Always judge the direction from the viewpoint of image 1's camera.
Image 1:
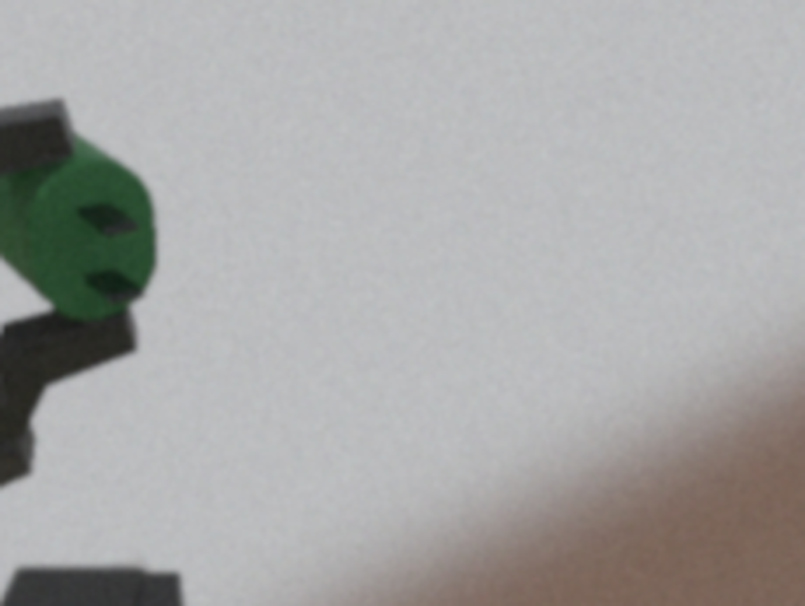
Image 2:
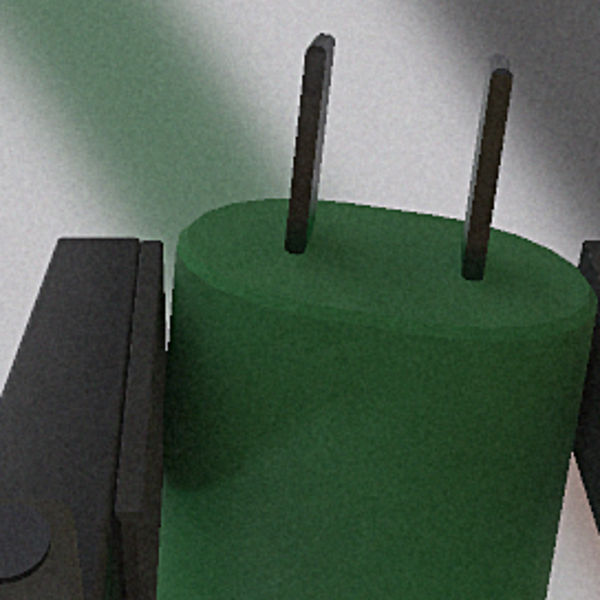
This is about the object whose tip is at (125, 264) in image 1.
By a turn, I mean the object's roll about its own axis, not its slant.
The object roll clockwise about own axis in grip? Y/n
yes
